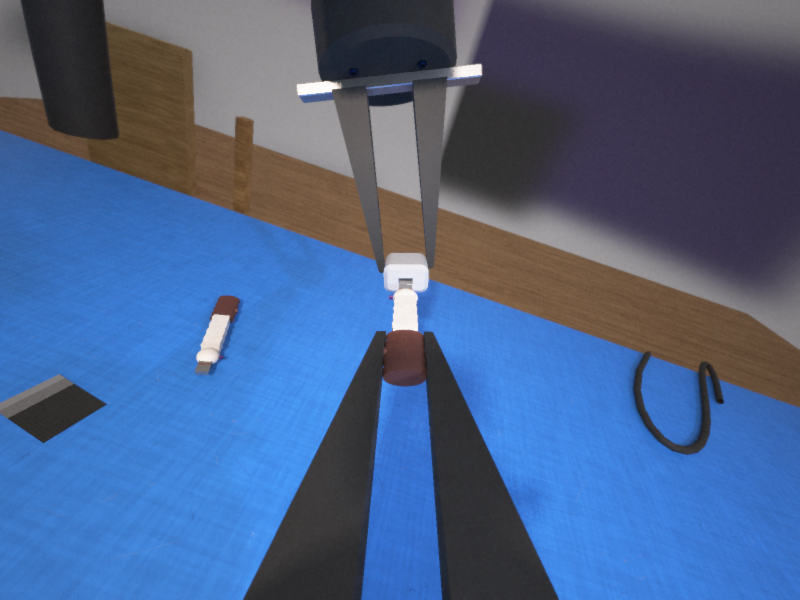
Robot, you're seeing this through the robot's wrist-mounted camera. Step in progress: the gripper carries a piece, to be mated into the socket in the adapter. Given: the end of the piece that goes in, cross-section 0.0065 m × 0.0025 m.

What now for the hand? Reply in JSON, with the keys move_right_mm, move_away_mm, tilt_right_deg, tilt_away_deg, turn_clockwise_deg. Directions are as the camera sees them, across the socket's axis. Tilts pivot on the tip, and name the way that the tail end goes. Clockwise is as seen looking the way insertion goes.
{"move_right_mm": 0.0, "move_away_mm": 0.0, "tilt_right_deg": 0, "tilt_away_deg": 0, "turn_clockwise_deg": 0}
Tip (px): (405, 286)
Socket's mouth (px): (405, 281)
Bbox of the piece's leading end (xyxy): [398, 284, 411, 289]
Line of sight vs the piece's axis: 23 degrees
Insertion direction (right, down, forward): [0.02, -0.43, 0.90]
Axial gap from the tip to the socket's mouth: 0.0071 m
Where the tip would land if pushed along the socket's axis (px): (405, 281)
